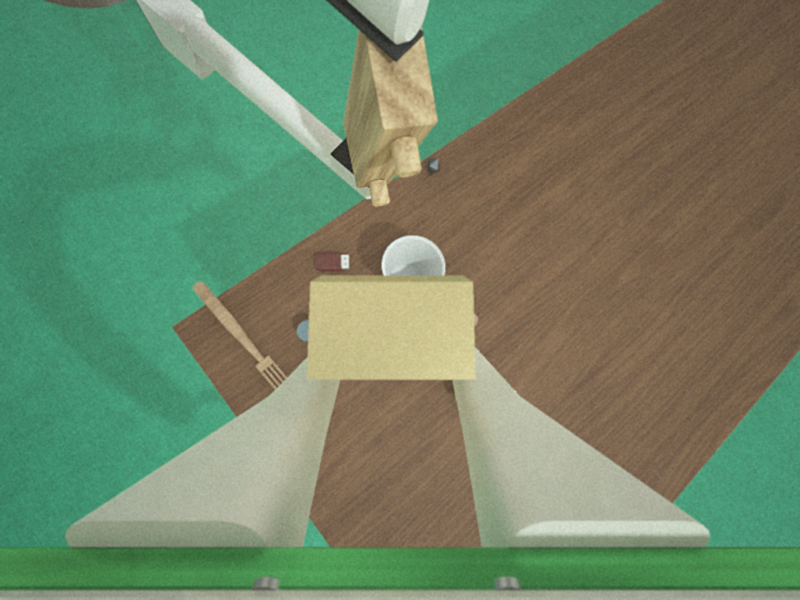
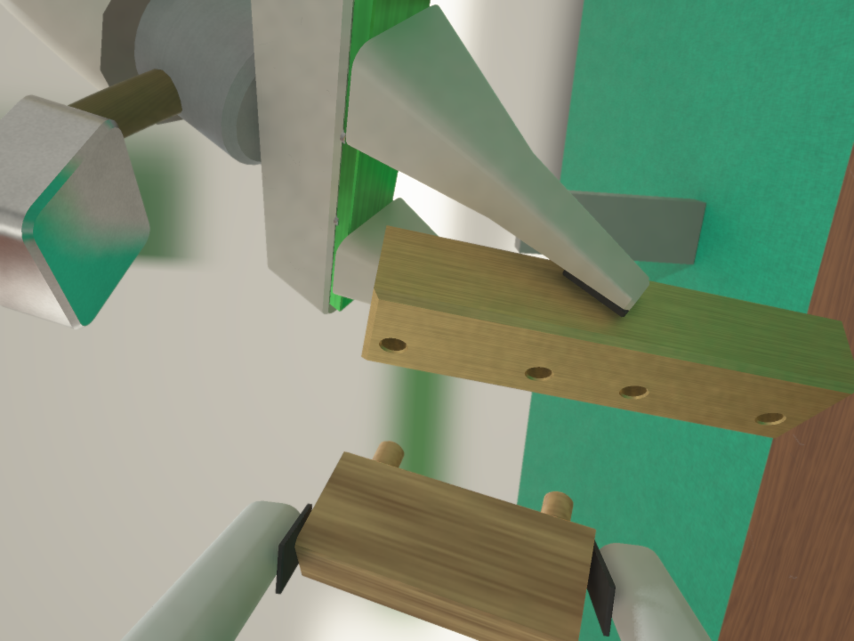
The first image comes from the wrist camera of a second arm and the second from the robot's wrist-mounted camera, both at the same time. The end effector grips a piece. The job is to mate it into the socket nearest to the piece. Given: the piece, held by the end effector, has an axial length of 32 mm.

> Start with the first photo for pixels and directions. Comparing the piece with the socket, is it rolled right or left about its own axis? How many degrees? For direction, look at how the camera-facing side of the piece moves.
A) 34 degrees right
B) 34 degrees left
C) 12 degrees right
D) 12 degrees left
C

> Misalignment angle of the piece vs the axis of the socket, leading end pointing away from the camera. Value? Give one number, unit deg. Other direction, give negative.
15

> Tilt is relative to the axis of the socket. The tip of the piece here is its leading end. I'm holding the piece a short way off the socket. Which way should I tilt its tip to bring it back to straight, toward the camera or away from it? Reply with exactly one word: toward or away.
toward

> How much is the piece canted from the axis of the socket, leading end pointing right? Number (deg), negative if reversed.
11

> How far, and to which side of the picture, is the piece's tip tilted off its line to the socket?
11° to the right

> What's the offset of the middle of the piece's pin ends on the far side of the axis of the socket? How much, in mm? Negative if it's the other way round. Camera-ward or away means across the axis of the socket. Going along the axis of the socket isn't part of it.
3

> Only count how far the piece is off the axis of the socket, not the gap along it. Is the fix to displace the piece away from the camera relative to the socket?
No

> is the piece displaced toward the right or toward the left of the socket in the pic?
toward the left

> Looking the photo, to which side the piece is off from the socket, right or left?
Left

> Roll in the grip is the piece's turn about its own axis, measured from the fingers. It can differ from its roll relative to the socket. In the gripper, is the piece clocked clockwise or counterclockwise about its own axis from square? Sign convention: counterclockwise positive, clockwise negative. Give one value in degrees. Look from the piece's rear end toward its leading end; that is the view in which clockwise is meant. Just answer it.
1
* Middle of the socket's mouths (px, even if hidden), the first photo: (411, 294)
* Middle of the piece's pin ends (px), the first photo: (392, 192)
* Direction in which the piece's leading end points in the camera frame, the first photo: [0.19, 0.97, 0.14]
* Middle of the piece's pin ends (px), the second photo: (473, 472)
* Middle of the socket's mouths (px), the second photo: (467, 360)
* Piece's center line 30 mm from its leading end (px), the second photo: (430, 597)
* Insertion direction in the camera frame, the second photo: [0.12, -0.83, 0.55]
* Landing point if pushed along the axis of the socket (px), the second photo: (482, 352)
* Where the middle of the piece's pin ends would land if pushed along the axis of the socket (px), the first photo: (392, 296)
